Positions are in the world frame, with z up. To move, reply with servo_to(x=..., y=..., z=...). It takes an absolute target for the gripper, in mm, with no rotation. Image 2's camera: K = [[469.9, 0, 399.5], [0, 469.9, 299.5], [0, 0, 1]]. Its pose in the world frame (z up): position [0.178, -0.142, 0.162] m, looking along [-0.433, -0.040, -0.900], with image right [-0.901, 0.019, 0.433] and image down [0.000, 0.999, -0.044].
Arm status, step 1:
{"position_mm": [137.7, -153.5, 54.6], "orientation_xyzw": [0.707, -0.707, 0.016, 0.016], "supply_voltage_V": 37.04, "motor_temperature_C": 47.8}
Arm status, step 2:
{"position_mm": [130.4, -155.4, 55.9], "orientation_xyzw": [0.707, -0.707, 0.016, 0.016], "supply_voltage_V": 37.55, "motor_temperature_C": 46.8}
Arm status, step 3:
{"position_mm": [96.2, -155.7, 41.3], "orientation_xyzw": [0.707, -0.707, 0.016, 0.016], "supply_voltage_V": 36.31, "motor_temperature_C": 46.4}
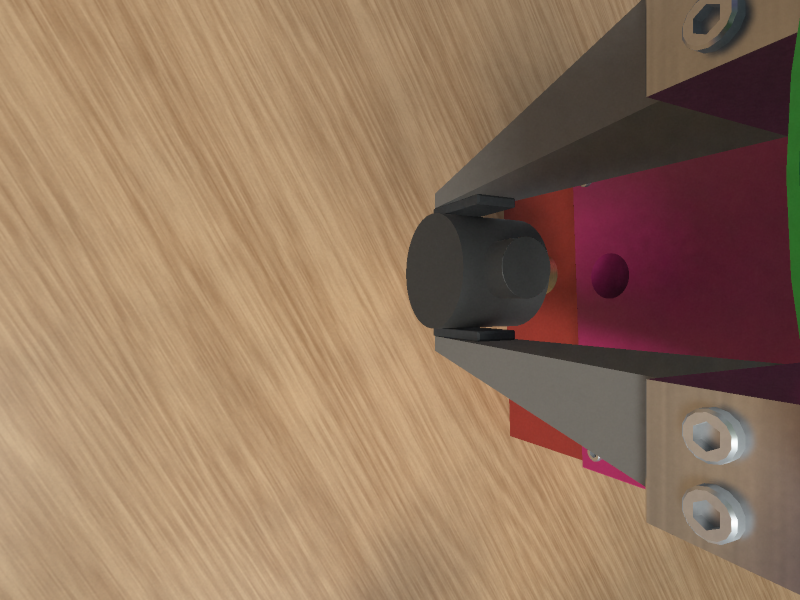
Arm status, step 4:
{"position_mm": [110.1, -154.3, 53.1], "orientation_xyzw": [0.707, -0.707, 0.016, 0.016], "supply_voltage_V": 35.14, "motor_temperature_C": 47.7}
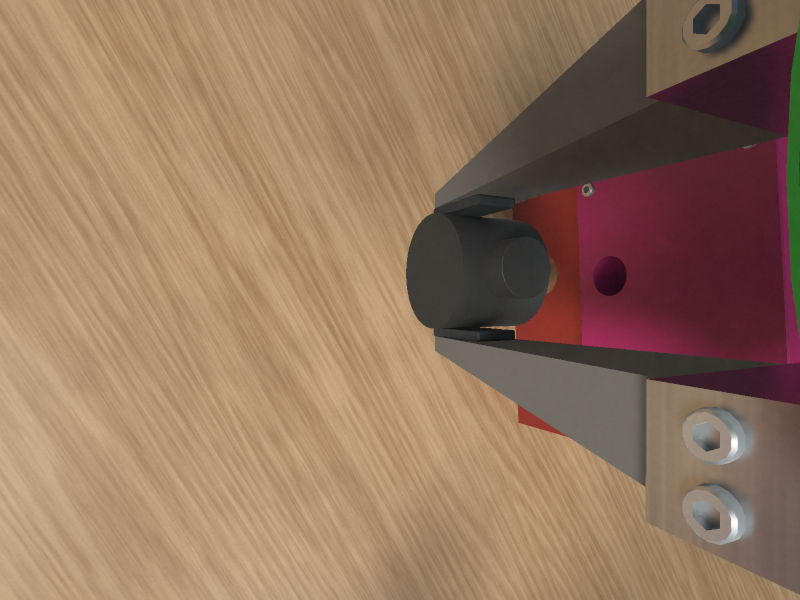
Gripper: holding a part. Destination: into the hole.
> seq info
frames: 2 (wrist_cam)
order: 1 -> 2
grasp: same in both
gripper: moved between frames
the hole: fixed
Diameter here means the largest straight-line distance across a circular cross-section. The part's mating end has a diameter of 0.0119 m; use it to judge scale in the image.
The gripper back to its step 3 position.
servo_to(x=96.2, y=-155.7, z=41.3)
